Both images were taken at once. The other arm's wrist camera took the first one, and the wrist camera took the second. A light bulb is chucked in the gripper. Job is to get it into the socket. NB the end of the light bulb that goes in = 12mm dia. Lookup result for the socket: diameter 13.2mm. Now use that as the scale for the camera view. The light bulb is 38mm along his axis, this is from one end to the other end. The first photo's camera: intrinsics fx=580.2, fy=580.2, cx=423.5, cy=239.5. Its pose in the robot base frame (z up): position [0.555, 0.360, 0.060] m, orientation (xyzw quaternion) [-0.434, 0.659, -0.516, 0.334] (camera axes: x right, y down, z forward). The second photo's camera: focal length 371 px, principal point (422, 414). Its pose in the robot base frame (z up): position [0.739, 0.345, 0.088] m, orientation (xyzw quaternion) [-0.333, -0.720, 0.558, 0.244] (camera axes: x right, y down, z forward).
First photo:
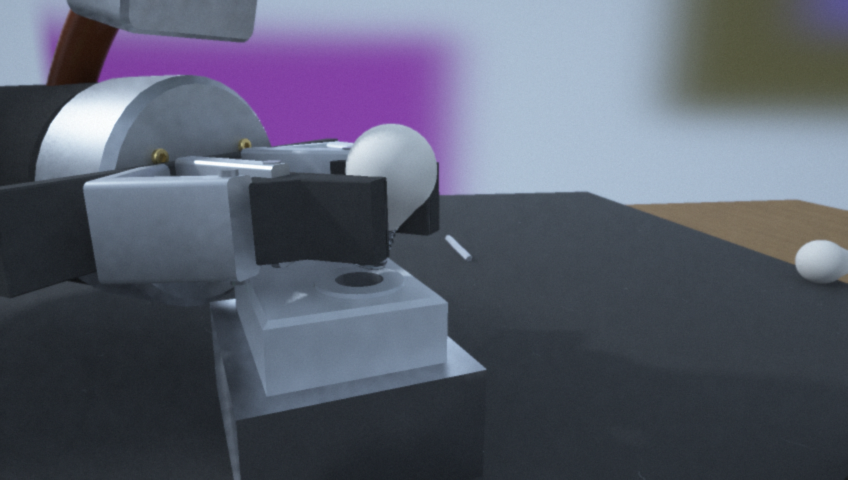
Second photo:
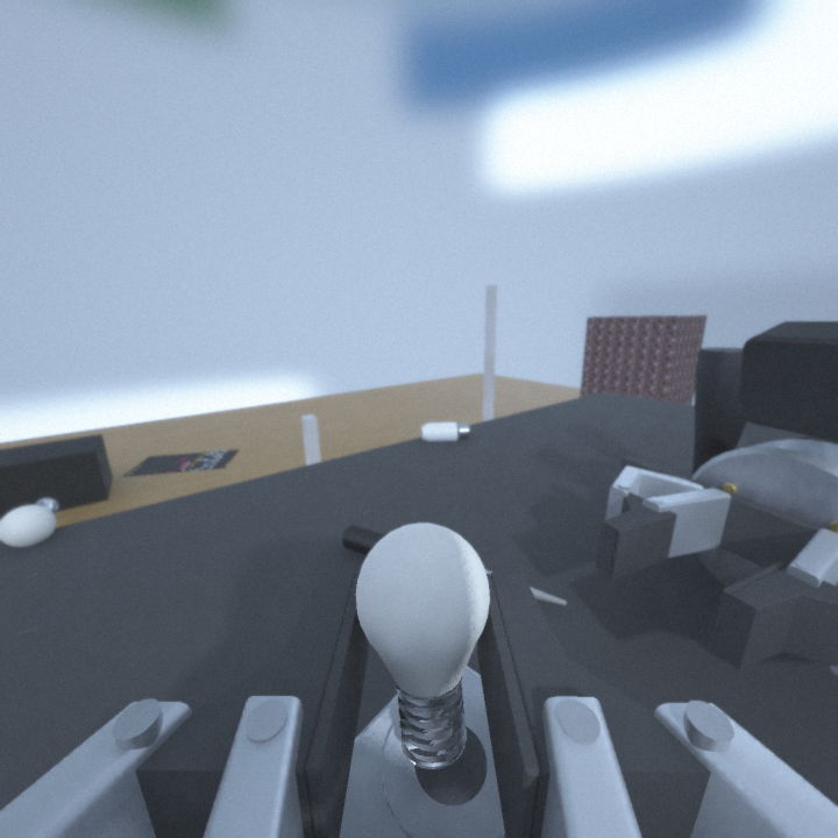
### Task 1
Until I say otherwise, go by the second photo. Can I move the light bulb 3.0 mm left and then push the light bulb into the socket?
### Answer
No. That move goes the wrong way. Swing the light bulb's back end 4° right and 17° to the near side, pivoting on its leading end. Move the light bulb 3.0 mm right. Then slide it straight in.
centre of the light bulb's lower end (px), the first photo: (365, 261)
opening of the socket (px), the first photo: (359, 279)
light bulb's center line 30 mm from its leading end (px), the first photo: (395, 157)
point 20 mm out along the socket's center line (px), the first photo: (358, 206)
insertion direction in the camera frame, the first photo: [-0.01, 0.97, 0.24]
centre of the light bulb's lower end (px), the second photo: (433, 741)
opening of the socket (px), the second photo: (450, 759)
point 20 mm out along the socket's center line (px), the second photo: (450, 672)
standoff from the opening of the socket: 4.4 mm
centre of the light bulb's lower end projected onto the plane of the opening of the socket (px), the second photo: (433, 758)
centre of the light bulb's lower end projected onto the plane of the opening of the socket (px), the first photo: (365, 276)

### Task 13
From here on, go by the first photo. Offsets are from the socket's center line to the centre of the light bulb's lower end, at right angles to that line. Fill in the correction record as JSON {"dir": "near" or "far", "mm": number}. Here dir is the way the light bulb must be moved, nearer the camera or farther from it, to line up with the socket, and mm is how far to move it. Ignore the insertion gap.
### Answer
{"dir": "near", "mm": 2.5}

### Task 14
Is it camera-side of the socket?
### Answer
No.
